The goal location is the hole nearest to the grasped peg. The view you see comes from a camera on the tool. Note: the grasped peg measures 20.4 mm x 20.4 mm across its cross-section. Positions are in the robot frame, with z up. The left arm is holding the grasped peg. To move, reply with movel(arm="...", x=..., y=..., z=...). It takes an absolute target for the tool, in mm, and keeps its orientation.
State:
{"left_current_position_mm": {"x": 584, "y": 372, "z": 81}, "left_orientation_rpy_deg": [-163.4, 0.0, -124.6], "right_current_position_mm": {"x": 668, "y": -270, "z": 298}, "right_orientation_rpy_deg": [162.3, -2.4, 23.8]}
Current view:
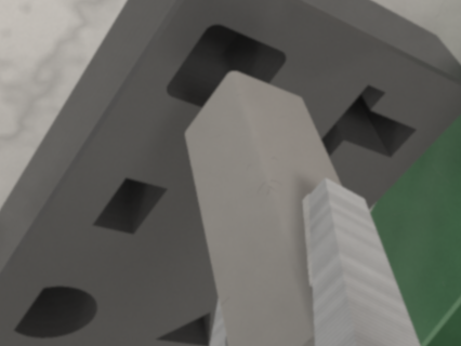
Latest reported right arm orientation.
[162.3, -2.4, 23.8]

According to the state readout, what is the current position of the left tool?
{"x": 584, "y": 372, "z": 81}

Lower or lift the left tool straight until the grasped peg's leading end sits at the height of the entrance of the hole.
movel(arm="left", x=584, y=372, z=65)
